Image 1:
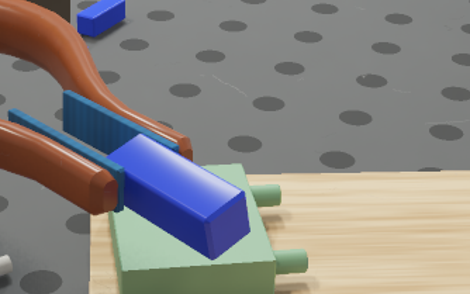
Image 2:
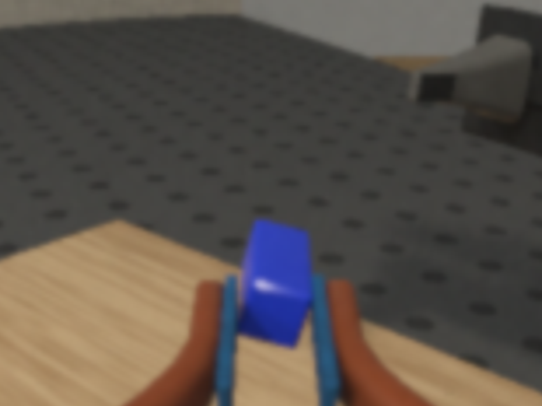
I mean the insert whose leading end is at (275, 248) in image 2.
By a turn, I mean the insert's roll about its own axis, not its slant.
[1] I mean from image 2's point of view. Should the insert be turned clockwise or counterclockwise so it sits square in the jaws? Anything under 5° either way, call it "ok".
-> Counterclockwise
